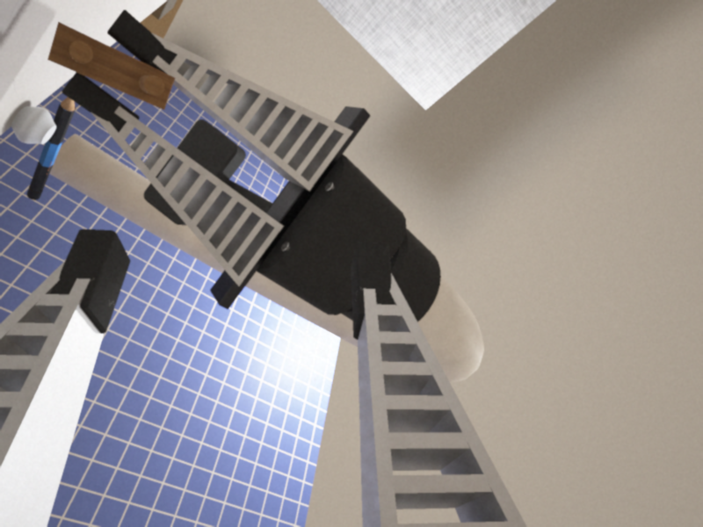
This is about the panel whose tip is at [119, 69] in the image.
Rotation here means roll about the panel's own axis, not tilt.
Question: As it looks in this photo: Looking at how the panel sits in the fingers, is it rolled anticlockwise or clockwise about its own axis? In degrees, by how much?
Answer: 16° anticlockwise
